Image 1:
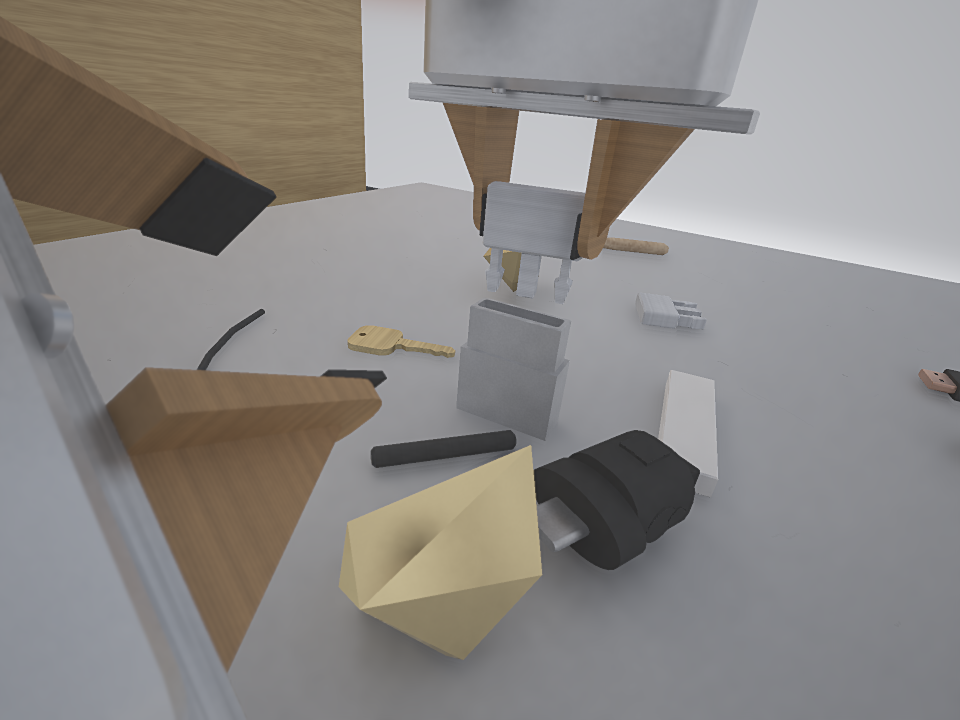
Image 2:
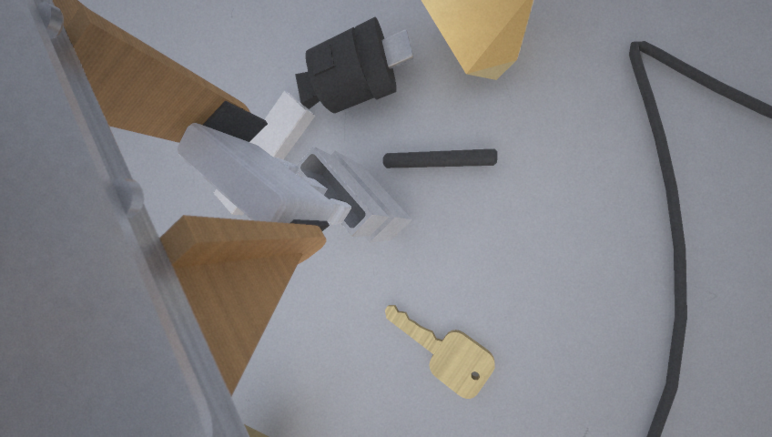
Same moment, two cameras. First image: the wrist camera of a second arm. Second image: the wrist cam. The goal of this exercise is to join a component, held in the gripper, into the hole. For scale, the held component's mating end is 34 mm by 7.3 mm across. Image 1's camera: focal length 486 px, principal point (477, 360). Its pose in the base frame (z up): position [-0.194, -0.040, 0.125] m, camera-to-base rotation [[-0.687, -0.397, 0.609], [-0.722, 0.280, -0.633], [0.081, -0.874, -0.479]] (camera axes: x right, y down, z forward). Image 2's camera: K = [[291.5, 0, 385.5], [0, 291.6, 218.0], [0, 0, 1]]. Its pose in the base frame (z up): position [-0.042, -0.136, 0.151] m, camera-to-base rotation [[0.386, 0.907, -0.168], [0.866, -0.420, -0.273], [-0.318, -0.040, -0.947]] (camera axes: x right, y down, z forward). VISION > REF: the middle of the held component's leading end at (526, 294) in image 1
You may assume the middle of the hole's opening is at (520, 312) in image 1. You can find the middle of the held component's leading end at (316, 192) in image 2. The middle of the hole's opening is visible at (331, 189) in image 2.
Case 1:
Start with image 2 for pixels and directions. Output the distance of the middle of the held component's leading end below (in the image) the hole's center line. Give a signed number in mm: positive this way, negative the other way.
2
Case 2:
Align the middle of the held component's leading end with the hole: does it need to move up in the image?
yes
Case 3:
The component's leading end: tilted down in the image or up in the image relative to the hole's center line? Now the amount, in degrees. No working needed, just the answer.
1° up
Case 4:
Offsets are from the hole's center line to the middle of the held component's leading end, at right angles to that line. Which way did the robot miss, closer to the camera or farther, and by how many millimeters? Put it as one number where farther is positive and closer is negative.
+2 mm
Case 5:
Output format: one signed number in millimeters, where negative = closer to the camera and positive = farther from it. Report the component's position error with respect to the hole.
2
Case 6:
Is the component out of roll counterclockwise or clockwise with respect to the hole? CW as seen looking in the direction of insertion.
counterclockwise
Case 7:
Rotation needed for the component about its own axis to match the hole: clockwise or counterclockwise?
clockwise
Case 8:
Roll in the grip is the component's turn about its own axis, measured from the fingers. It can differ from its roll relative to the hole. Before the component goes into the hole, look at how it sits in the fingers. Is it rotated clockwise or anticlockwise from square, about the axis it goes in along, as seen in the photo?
It's rotated anticlockwise from square.
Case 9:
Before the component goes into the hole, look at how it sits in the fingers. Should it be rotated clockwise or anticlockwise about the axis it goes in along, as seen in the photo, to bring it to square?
It should be rotated clockwise.
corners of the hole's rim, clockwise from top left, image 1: (476, 305), (485, 299), (565, 320), (558, 327)
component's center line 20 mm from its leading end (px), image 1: (533, 244)
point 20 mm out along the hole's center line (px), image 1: (526, 264)
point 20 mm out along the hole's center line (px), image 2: (301, 181)
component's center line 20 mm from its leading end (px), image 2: (281, 184)
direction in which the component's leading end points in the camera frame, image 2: [0.32, 0.03, 0.95]
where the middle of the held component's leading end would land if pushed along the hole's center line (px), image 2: (326, 194)
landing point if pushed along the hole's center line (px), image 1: (524, 310)
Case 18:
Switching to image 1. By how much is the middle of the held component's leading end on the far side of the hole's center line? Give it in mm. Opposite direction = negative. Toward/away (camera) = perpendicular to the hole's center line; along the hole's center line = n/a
3
